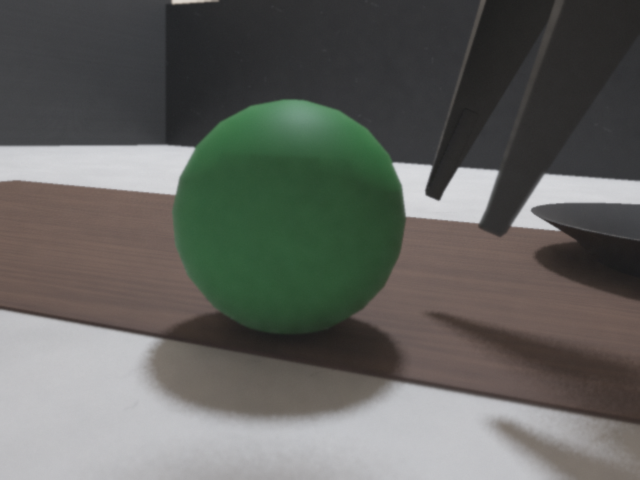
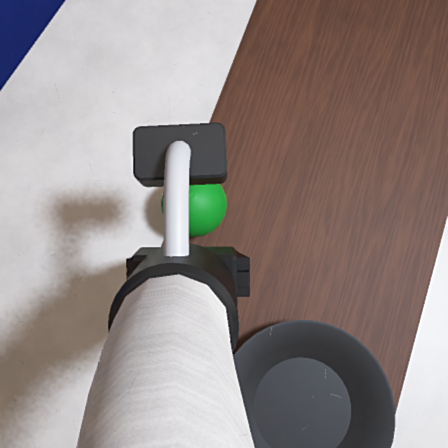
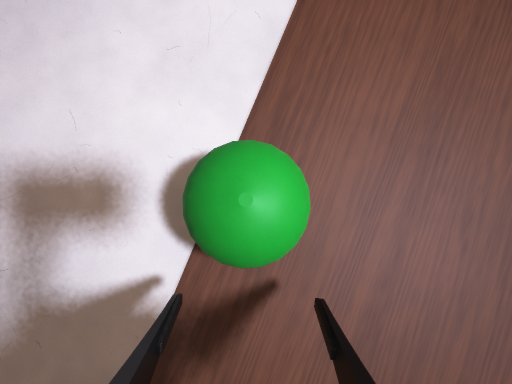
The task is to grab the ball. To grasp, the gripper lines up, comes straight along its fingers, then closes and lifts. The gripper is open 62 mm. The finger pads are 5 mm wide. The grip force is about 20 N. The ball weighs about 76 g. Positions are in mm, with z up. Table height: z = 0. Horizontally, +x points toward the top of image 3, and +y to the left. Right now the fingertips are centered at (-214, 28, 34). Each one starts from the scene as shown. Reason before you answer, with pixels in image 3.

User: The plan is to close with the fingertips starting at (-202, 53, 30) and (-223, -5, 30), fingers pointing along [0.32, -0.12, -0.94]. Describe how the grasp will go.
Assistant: Open fingertips: (197, 272) and (317, 316)
Their height above the table: 30 mm
Way in: clear.
Between the pads: nothing. They close 7 mm to the side of it.
Answer: The fingers miss it, and close on air.

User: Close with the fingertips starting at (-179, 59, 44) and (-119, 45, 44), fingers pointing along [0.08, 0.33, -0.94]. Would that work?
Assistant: Open fingertips: (179, 225) and (212, 94)
Their height above the table: 44 mm
Way in: clear.
The fingers overlap it by 12 mm from their tips.
They only catch its edge, so the first finger pushes it aside.
Answer: No.

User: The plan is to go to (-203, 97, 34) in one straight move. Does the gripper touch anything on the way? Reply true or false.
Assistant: Path of the gripper's tip: (248, 300) to (102, 276)
Height above the table: 34 mm to 34 mm
Nothing is in the way.
Answer: false

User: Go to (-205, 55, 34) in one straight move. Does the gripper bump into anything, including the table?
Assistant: Path of the gripper's tip: (248, 300) to (191, 280)
Height above the table: 34 mm to 34 mm
Nothing is in the way.
Answer: No
